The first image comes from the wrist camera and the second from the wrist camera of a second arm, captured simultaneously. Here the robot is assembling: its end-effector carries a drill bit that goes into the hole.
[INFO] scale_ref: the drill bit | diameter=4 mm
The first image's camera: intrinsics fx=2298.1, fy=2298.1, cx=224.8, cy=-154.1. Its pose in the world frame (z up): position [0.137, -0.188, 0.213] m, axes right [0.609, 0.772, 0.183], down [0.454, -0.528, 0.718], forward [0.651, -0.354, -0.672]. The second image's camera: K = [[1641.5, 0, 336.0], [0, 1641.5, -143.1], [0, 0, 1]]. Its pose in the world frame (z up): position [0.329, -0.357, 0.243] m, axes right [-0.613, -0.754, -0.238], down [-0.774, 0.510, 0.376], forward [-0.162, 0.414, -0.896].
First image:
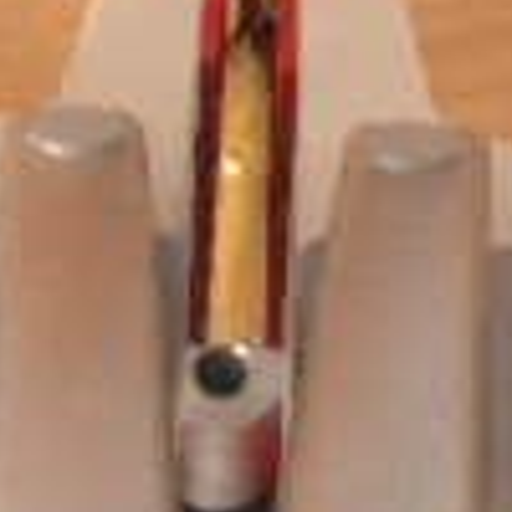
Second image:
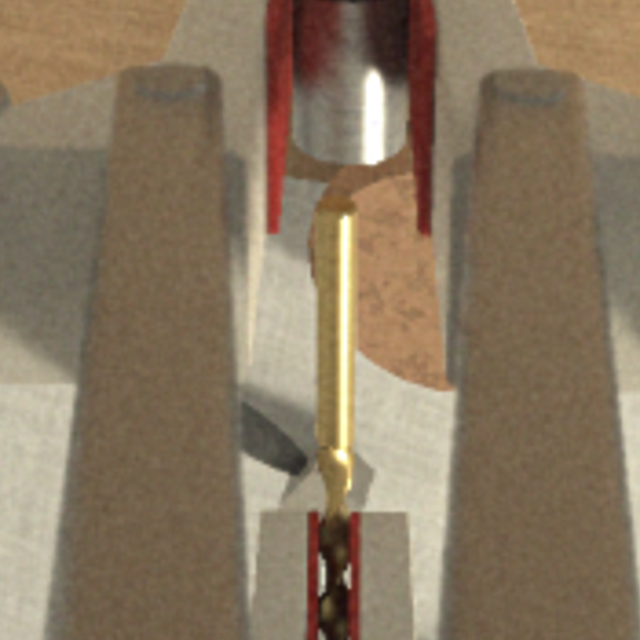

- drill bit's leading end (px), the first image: (236, 328)
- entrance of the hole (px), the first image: (221, 369)
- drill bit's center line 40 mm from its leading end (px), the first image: (249, 49)
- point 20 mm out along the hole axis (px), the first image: (225, 250)
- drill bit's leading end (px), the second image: (336, 204)
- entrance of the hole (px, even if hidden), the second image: (349, 135)
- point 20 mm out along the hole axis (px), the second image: (347, 316)
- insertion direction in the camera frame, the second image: [0.01, -0.94, -0.33]
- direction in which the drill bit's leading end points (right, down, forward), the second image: [0.01, -0.94, -0.33]
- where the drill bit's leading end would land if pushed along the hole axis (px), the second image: (337, 135)
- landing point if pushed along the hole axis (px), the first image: (234, 370)
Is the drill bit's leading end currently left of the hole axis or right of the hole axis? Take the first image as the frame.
right
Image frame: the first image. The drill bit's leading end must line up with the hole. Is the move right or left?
left
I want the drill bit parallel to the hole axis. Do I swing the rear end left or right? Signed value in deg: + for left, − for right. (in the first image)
0
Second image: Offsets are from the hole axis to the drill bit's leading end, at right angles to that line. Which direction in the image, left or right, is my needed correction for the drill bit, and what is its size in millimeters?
Right, 1 mm
